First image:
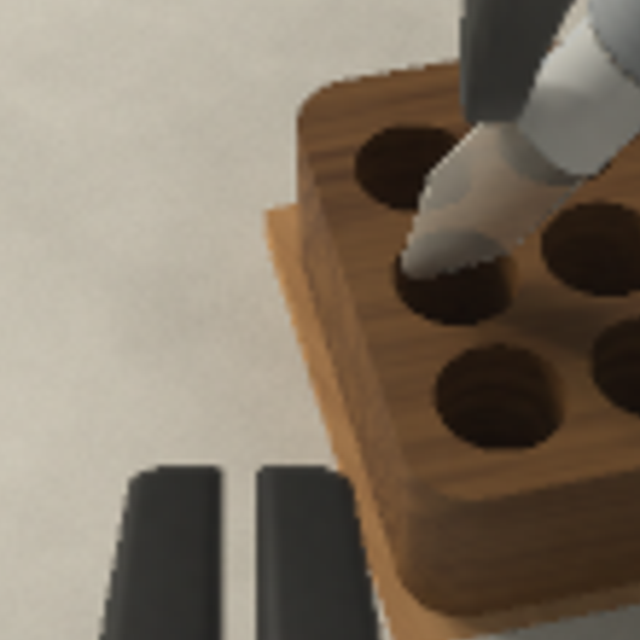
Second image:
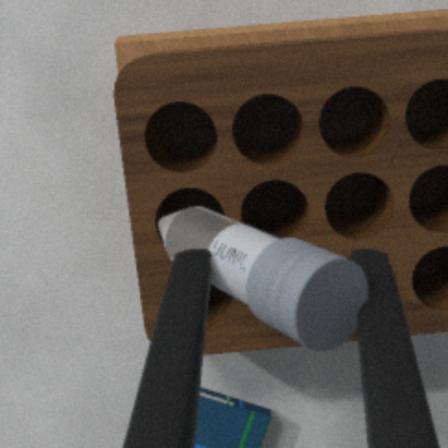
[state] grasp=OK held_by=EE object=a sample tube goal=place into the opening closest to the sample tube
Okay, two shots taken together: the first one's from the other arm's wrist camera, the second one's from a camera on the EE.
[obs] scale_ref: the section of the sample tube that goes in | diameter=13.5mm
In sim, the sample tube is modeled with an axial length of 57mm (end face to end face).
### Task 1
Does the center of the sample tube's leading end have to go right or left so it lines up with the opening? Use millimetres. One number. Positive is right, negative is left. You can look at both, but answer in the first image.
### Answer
+5
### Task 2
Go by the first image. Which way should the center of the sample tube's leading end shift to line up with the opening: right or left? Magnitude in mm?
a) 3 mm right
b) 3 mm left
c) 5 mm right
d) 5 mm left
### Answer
c
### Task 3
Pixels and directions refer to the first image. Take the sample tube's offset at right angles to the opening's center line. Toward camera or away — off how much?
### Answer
1 mm toward the camera.
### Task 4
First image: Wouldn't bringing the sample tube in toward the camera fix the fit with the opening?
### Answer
No
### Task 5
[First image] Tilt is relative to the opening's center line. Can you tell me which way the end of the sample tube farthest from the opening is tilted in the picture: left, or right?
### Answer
Right
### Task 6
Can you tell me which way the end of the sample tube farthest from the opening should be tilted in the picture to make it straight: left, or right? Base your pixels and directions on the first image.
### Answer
Left
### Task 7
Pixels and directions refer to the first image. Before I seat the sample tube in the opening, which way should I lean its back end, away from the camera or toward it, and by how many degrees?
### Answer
Toward the camera, by 7 degrees.
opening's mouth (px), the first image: (455, 276)
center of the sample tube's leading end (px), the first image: (412, 268)
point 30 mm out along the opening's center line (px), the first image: (468, 105)
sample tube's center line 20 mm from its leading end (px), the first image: (513, 171)
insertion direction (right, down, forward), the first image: [0.04, 0.63, 0.78]
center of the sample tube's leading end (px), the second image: (165, 223)
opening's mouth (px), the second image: (190, 221)
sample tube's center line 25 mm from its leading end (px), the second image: (226, 253)
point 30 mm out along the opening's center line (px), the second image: (179, 263)
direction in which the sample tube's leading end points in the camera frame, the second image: [-0.61, -0.21, 0.76]
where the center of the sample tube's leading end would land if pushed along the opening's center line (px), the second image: (166, 221)
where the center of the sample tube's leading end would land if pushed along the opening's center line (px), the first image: (412, 280)
